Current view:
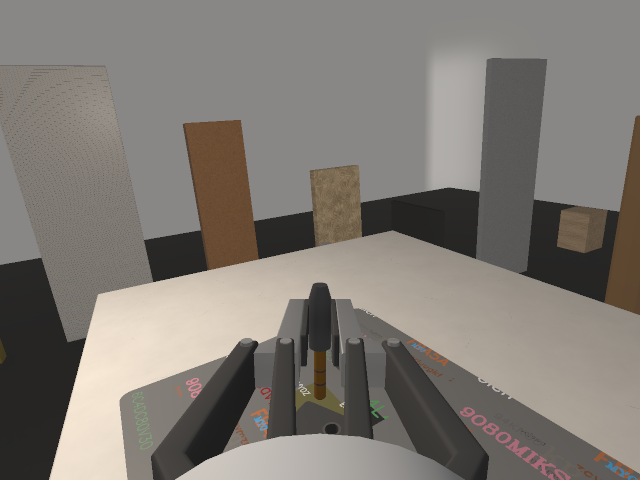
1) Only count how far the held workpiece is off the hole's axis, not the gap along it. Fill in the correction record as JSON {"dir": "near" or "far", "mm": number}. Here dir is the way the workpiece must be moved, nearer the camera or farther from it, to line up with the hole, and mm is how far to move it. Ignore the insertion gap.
{"dir": "near", "mm": 20.6}
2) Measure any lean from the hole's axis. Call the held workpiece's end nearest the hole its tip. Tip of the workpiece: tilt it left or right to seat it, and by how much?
Right by 4°
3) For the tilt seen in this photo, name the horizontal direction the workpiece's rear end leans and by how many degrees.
Right, 4°
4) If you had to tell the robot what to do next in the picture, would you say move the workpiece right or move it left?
I'd say move it right.
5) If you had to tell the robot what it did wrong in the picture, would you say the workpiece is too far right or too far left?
I'd say it's too far left.
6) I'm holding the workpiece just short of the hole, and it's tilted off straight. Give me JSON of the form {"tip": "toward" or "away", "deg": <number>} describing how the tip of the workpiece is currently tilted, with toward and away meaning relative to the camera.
{"tip": "toward", "deg": 4}
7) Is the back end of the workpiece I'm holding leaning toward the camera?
No.
